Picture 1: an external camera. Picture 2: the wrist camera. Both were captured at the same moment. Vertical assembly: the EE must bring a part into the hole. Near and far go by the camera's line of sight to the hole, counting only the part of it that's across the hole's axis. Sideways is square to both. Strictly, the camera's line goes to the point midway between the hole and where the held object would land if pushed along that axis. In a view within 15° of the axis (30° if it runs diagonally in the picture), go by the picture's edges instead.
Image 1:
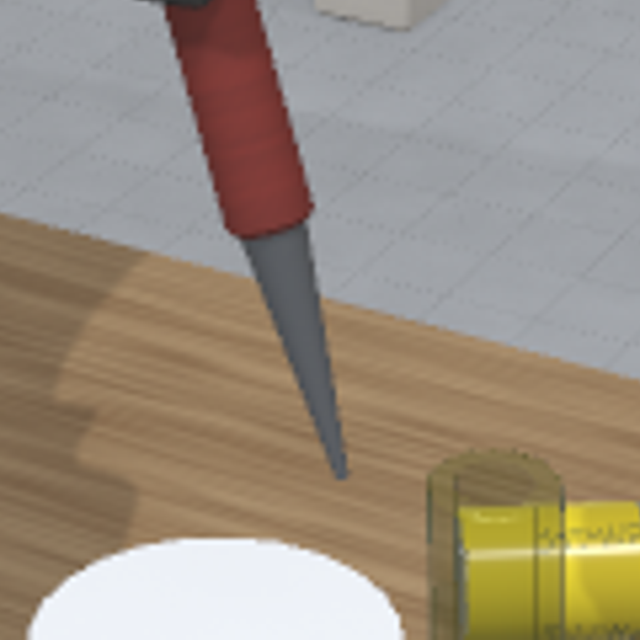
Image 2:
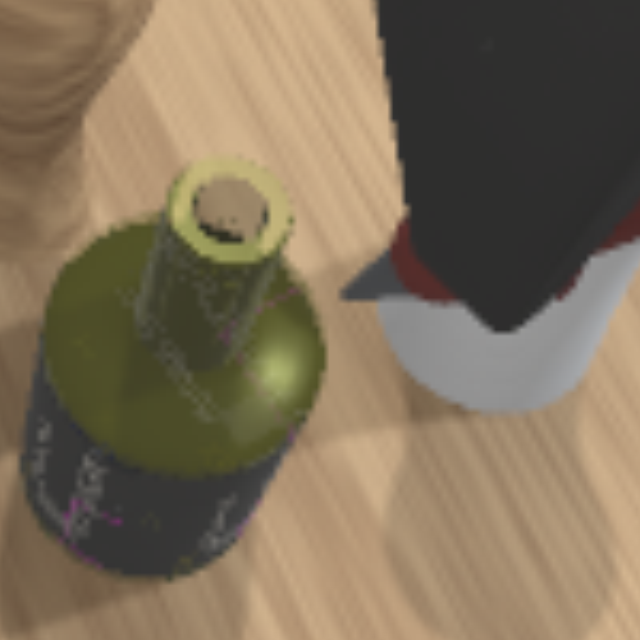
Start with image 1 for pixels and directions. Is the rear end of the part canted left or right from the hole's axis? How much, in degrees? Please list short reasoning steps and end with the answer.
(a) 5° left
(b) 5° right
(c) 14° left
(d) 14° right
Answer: Bottom at (342, 477)
50 mm back along its center line: (236, 97)
If it were straight, that would be at (332, 113)
The difference has a component of 98.4 px left
At about 8.03 px/mm, that's 98.4 / 8.03 = 12.3 mm
Its rear end leans asin(12.3 / 50) = 14° that way, so its bottom points right
Final answer: c
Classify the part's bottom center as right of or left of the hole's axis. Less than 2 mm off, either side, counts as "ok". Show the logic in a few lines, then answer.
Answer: Bottom at (342, 477), hole at (495, 482)
Gap along the axis ≈ 0.4 mm
Pushed straight in, it lands at (342, 480)
Its miss has a component of 152.7 px left
Scale that way ≈ 7.97 px/mm
Offset = 152.7 / 7.97 = 19.2 mm
Final answer: Left
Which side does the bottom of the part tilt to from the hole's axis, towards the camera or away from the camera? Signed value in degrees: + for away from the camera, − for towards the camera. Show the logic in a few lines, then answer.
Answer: If it were straight, the part would be seen about 60° from end-on
It's seen about 73° from end-on
Its rear end leans 73 - 60 = 13° away from the camera, so its bottom points towards the camera
Final answer: -13
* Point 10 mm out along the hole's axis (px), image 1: (493, 411)
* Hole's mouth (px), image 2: (230, 209)
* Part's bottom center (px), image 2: (347, 295)
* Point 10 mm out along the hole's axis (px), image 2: (243, 171)
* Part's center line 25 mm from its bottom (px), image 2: (413, 265)
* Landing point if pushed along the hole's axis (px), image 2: (346, 296)
